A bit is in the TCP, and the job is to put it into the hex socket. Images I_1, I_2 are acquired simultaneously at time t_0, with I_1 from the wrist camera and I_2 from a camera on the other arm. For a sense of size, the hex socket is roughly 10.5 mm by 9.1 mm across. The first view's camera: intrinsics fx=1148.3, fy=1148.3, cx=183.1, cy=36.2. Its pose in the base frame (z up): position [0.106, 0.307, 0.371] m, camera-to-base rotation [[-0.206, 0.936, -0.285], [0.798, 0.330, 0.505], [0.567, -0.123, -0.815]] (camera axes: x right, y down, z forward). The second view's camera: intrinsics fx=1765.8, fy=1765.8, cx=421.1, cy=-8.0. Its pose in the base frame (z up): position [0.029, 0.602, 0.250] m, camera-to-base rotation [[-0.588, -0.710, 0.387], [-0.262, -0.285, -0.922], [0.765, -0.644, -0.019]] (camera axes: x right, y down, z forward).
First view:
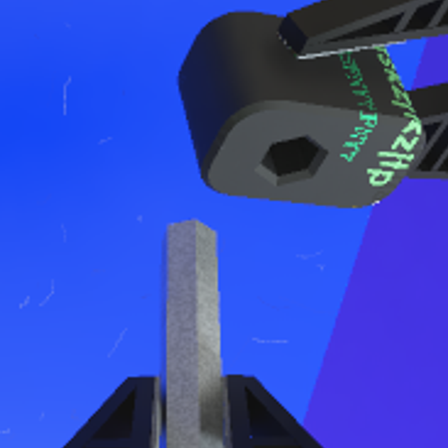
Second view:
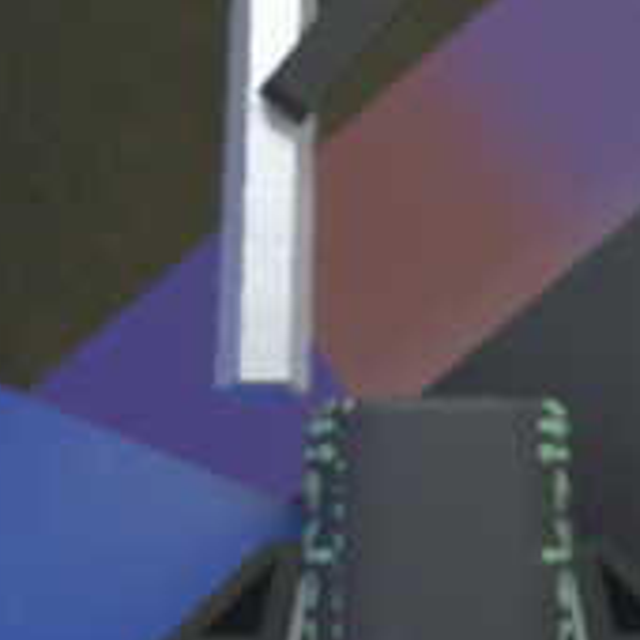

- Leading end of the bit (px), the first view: (188, 234)
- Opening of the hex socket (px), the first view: (291, 161)
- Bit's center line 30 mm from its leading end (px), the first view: (190, 385)
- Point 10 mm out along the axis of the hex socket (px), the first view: (306, 206)
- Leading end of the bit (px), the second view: (262, 396)
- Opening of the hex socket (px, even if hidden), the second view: (430, 415)
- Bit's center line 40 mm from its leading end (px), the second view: (272, 59)
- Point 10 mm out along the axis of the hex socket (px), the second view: (430, 314)
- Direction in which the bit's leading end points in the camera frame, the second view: [0.01, 0.89, -0.47]
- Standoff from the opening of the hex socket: 2.8 mm
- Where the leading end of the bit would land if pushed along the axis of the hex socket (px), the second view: (261, 423)
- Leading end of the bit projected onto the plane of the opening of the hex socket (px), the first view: (185, 222)
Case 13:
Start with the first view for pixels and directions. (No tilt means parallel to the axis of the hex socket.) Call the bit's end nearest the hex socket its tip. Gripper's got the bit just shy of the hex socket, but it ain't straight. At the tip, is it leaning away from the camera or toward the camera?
Away
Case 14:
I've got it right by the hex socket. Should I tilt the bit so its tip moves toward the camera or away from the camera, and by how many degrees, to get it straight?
Tip toward the camera, 5.2°
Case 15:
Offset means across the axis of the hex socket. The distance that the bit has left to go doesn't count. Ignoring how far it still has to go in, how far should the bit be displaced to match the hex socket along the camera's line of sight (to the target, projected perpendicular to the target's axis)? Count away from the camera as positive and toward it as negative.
-8.3 mm
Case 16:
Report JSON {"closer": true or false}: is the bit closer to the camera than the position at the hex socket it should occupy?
{"closer": false}
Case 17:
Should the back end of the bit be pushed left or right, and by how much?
Right, 9.2°
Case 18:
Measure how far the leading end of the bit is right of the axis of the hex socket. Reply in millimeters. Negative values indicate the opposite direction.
-20.4
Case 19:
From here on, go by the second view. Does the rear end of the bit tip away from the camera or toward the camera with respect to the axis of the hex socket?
Away
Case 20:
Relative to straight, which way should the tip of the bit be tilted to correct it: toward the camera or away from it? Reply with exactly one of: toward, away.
away
